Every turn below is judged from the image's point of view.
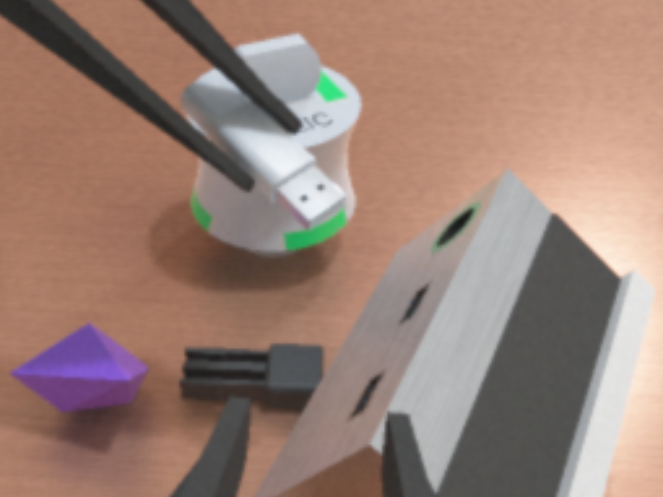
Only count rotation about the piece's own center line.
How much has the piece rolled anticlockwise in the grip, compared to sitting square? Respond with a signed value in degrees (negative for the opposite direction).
-22

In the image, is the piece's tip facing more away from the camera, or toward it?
Toward
